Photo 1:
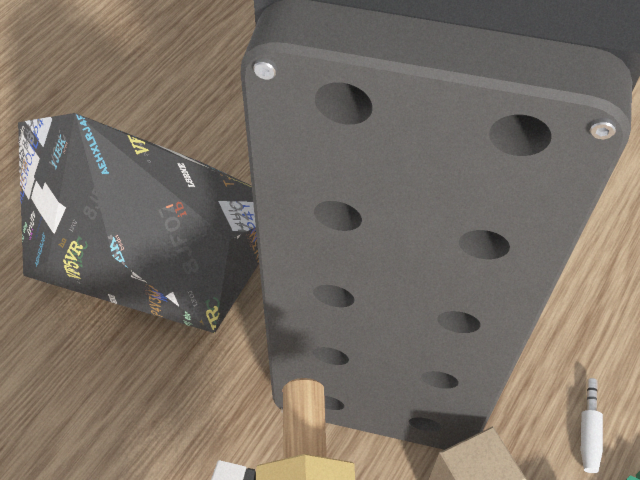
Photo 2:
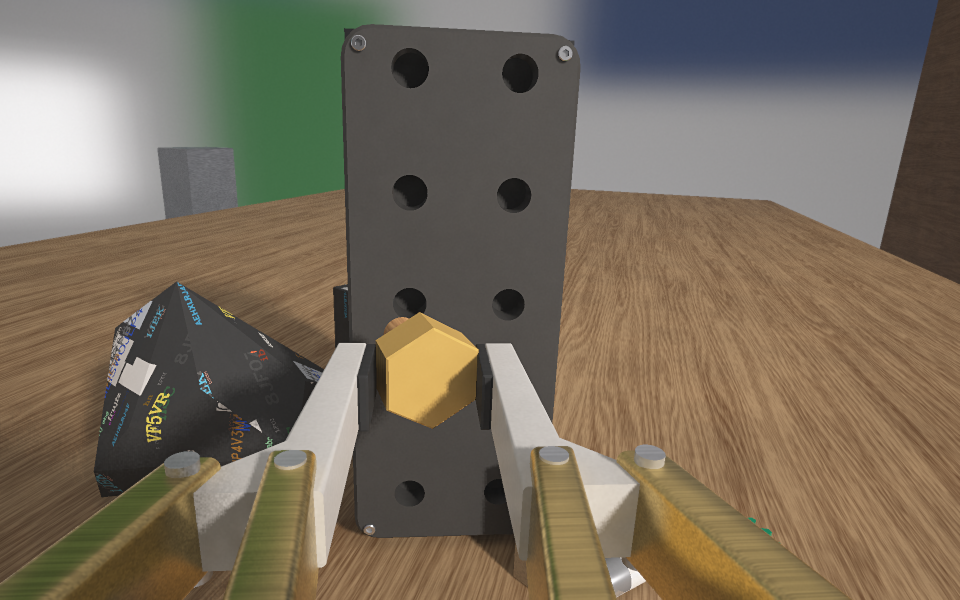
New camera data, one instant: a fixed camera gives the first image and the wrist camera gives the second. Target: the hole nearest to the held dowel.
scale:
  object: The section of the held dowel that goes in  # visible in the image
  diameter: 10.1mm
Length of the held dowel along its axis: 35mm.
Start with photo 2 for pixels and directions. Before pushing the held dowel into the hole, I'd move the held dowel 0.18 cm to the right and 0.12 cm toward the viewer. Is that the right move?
No. Tilt the held dowel's back end 15 degrees to the left and 3 degrees away from the viewer, pivoting on its tip. Then make that move, and push it straight in.
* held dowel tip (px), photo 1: (303, 385)
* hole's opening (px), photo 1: (333, 296)
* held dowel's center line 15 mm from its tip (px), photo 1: (304, 444)
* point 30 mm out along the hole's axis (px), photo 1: (306, 401)
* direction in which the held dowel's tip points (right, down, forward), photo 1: [-0.03, -0.82, 0.57]
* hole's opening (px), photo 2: (409, 304)
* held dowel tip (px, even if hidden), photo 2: (400, 333)
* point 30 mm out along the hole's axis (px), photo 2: (406, 334)
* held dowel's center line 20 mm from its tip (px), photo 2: (417, 357)
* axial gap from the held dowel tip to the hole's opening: 2.57 cm
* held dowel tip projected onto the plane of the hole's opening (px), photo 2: (404, 306)
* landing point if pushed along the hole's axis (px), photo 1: (326, 296)
